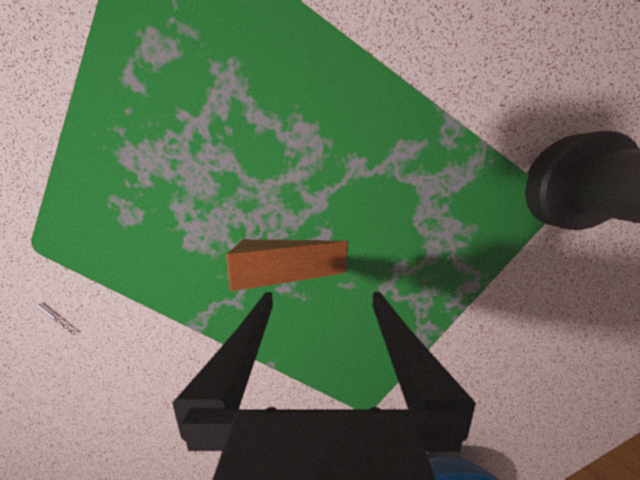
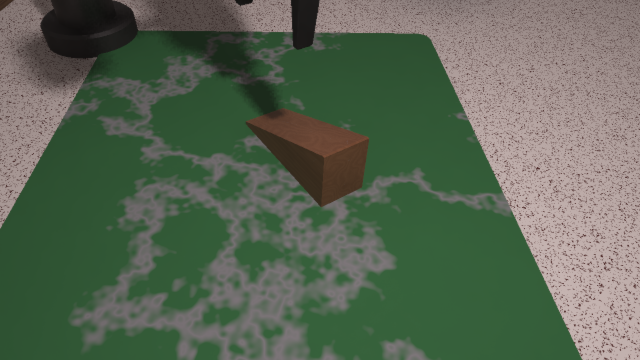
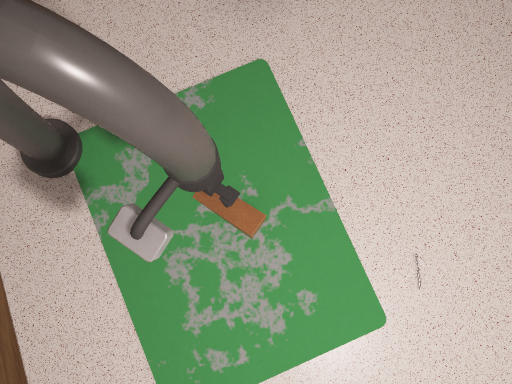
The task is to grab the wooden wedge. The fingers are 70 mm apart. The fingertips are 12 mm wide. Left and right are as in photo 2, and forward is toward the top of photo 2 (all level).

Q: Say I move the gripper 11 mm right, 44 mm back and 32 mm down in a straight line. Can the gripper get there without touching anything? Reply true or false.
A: true
